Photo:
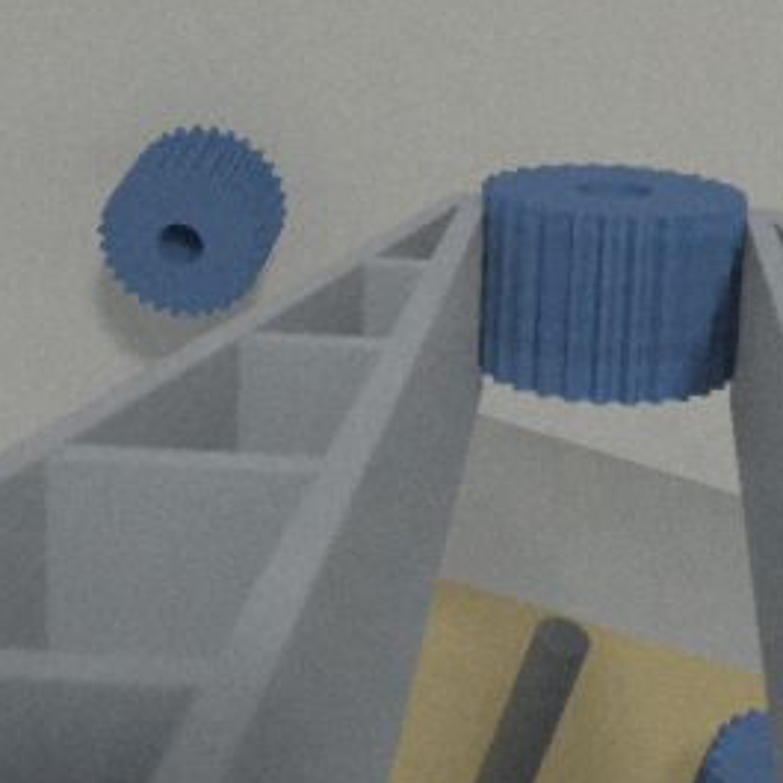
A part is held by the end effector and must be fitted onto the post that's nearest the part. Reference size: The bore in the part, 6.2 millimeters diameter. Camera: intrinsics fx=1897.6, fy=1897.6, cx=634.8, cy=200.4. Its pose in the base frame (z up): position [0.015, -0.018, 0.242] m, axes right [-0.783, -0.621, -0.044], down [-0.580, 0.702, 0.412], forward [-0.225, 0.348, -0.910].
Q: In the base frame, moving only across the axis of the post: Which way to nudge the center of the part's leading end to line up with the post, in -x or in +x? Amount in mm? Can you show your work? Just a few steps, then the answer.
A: Move right ≈ 5.4 mm, along [-0.93, -0.33, 0.14]
Move away from the camera ≈ 5.3 mm, along [-0.13, -0.05, -0.99]
x: 5.4 × -0.93 + 5.3 × -0.13 = -5.7 mm
Answer: -x, 5.7 mm
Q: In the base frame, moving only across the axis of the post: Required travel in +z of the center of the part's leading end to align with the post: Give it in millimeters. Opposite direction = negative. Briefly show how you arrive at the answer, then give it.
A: Move right ≈ 5.4 mm, along [-0.93, -0.33, 0.14]
Move away from the camera ≈ 5.3 mm, along [-0.13, -0.05, -0.99]
z: 5.4 × 0.14 + 5.3 × -0.99 = -4.5 mm
Answer: -4.5
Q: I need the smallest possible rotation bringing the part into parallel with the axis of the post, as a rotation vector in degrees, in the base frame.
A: [-12, -4, -16]
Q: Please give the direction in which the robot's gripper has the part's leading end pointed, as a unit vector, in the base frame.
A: [-0.57, 0.79, 0.22]
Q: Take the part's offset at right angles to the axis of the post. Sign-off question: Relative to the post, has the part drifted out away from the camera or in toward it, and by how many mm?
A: In toward the camera, 5.3 mm
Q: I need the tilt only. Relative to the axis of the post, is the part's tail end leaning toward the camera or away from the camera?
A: away
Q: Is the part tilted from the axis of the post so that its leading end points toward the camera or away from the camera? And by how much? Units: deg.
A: toward, 11 deg
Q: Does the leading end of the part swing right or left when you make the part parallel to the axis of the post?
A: left
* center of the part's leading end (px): (605, 364)
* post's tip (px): (563, 636)
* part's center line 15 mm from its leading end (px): (614, 193)
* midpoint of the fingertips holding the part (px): (611, 298)
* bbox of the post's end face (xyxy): [535, 617, 590, 656]
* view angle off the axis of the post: 53 deg
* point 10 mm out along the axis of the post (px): (596, 554)
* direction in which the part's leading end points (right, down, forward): [-0.06, 0.98, 0.21]
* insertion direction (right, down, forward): [-0.32, 0.86, 0.40]
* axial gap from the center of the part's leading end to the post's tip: 31.7 mm
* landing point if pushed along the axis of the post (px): (496, 647)
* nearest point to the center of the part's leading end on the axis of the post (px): (674, 361)
